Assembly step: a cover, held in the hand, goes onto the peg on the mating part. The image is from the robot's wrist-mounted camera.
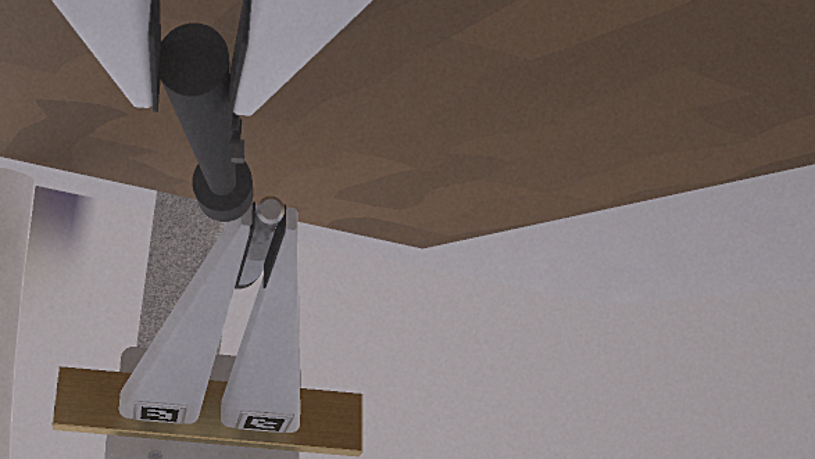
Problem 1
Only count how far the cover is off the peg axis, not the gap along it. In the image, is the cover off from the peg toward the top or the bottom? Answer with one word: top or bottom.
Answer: top
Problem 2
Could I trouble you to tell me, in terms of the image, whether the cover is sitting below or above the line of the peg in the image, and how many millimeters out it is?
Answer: Above, 3 mm
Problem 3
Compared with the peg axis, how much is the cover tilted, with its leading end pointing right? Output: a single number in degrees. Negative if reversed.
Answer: 6
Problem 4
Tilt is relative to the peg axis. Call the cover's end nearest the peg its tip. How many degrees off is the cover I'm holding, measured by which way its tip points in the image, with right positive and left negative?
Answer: 6°
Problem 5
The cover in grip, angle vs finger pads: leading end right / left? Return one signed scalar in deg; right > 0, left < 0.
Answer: 6
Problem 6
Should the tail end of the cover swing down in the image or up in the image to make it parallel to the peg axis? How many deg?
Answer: 0 degrees
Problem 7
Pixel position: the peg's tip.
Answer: (270, 209)
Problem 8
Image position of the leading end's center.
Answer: (225, 194)
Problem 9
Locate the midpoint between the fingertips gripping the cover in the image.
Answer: (194, 89)
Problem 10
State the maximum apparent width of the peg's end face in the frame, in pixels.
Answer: 21
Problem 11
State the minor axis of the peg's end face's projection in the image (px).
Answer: 21
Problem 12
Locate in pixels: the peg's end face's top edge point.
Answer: (270, 198)
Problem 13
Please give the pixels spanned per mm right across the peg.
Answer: 4.9
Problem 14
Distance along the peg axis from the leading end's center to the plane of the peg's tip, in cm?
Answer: Can't tell exactly when looking along the axis: about 0 to 1.1 cm. A side view would settle it.
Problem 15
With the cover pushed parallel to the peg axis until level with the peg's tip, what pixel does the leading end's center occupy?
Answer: (224, 194)
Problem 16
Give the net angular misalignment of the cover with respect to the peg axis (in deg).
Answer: 6
